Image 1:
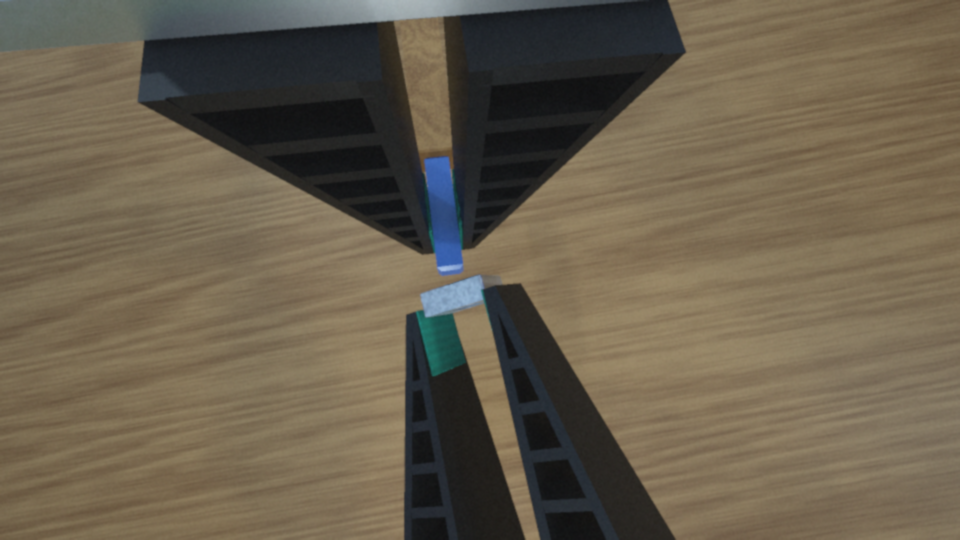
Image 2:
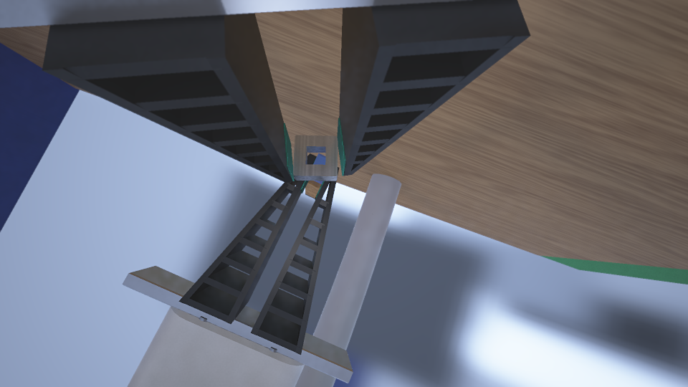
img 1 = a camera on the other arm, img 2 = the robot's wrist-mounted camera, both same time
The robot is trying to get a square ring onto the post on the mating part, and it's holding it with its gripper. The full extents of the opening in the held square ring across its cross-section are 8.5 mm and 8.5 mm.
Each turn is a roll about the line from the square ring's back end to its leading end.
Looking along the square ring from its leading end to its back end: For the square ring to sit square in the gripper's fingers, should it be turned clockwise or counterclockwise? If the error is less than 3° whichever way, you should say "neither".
clockwise

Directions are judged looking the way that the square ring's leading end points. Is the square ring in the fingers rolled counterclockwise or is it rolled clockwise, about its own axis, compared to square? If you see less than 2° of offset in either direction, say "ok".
clockwise
